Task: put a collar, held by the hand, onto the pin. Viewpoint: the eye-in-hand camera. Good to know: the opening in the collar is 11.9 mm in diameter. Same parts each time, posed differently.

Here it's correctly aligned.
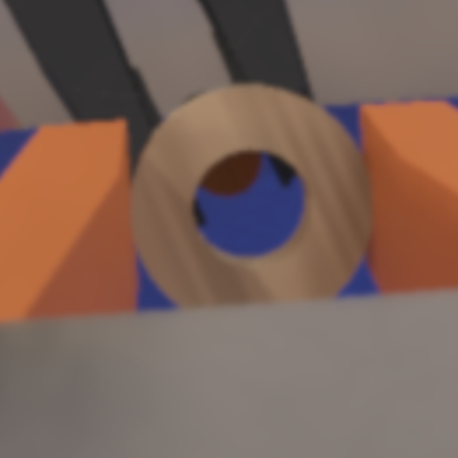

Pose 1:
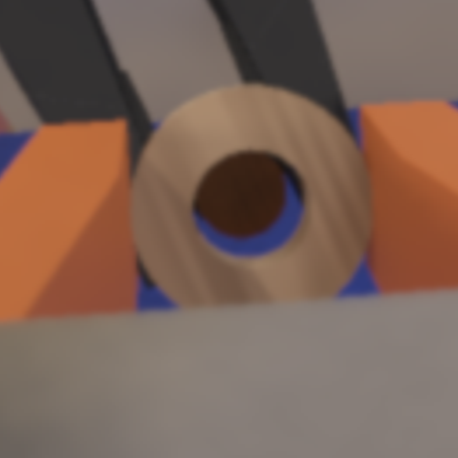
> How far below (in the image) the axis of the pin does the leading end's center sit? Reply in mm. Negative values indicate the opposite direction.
0.0

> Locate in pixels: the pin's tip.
(241, 193)

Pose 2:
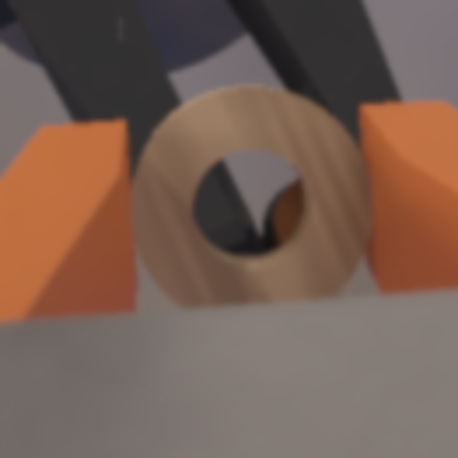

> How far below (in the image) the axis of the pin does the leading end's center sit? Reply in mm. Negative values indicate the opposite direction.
-1.0

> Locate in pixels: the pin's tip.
(319, 217)

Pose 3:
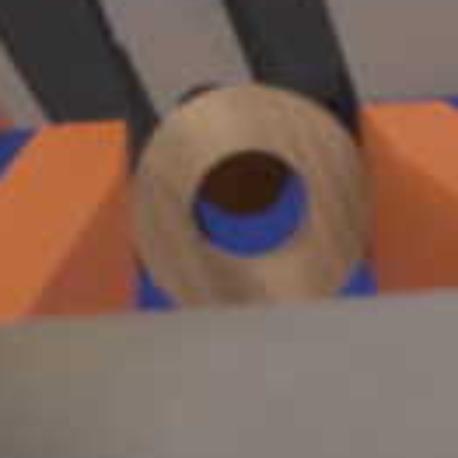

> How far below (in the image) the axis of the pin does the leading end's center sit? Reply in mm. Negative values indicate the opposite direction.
+3.3

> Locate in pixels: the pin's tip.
(243, 169)

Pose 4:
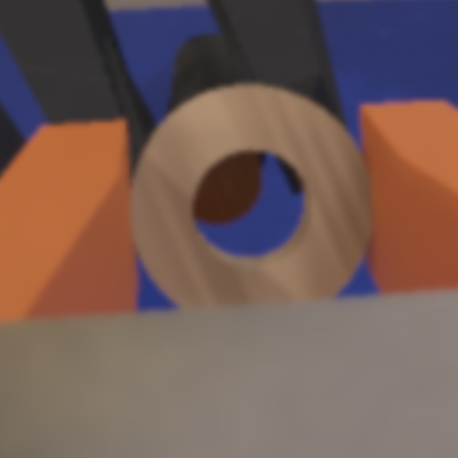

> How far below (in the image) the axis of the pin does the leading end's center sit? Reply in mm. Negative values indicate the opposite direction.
+0.6

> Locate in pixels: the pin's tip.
(217, 180)

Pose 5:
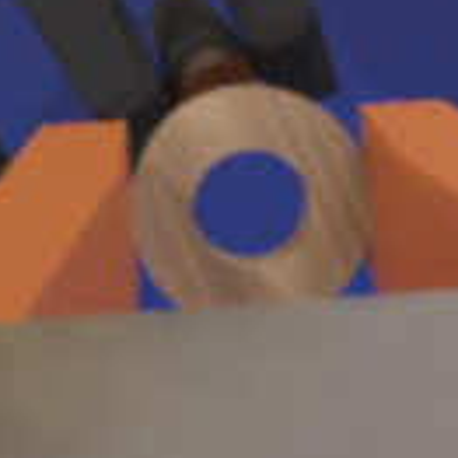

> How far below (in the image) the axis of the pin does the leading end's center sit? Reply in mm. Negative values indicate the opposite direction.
+6.7

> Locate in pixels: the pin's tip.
(224, 103)

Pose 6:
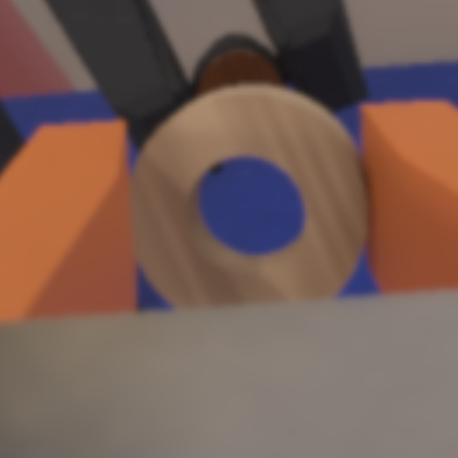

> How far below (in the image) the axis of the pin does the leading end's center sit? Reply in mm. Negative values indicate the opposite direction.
+9.8

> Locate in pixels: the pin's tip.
(240, 94)

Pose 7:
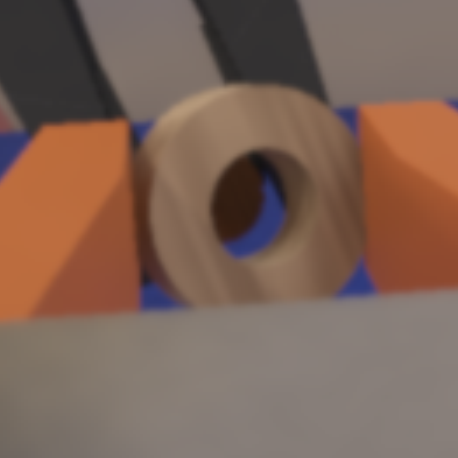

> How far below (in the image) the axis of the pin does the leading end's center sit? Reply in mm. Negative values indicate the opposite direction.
+0.1

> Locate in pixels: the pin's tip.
(217, 197)
